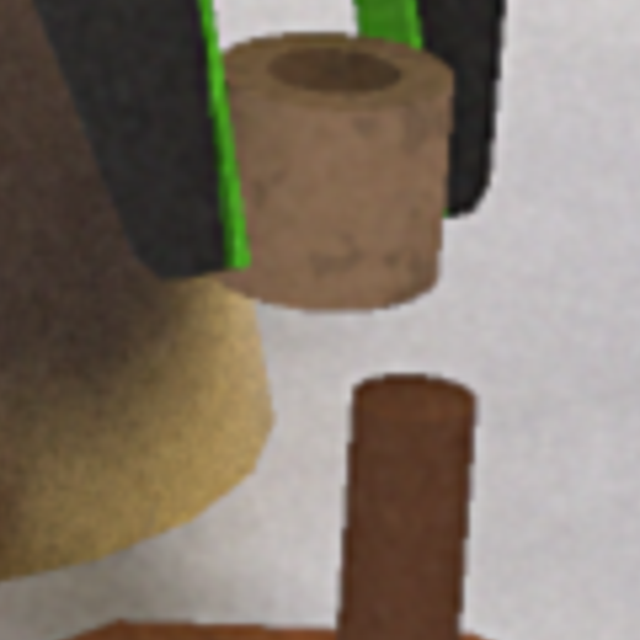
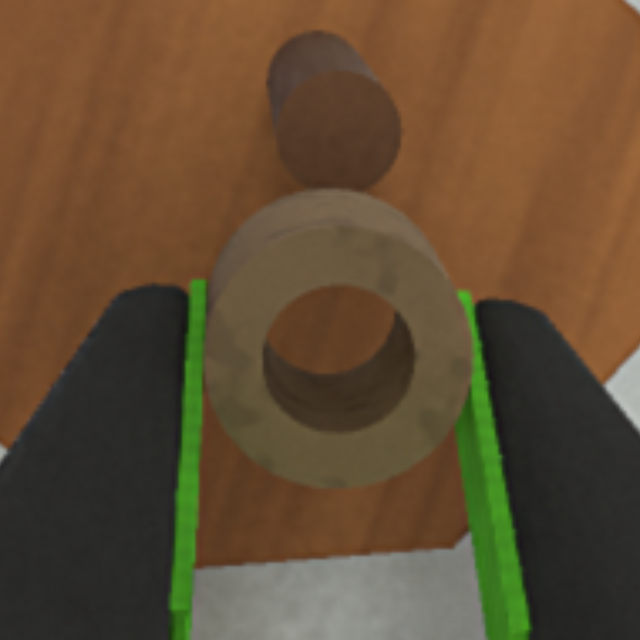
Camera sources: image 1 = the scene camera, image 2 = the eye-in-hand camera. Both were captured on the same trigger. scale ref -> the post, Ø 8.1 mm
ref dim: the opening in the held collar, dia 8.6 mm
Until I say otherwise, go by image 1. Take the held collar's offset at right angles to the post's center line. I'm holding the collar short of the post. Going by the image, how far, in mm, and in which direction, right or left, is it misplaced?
6.4 mm, left

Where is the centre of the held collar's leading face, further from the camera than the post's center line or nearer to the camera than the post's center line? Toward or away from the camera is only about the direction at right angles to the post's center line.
Further

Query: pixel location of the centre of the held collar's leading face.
[321, 271]

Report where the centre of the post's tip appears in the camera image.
[414, 396]

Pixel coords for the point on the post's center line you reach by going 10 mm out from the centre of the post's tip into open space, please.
[424, 250]

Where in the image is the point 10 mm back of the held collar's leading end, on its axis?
[331, 125]

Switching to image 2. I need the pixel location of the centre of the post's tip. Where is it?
[338, 133]

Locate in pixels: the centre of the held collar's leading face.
[327, 307]

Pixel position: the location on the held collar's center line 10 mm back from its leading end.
[335, 344]

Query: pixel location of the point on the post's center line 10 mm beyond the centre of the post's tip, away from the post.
[348, 155]

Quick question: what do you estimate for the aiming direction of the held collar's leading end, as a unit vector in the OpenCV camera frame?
[0.00, -0.26, 0.96]

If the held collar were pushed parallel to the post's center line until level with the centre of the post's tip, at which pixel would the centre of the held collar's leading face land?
[323, 291]

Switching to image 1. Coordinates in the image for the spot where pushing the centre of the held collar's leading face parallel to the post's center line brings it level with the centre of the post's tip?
[317, 344]

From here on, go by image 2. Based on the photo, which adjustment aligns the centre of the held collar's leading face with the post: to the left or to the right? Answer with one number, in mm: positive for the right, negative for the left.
0.9

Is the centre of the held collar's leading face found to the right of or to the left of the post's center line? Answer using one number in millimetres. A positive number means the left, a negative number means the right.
0.9
